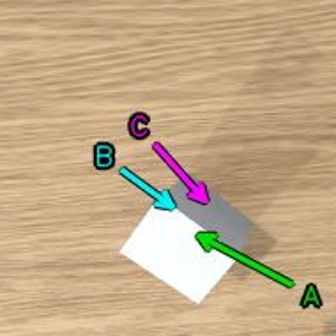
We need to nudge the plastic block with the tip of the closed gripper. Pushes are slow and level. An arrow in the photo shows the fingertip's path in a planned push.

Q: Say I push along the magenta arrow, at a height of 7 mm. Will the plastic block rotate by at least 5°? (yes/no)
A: yes
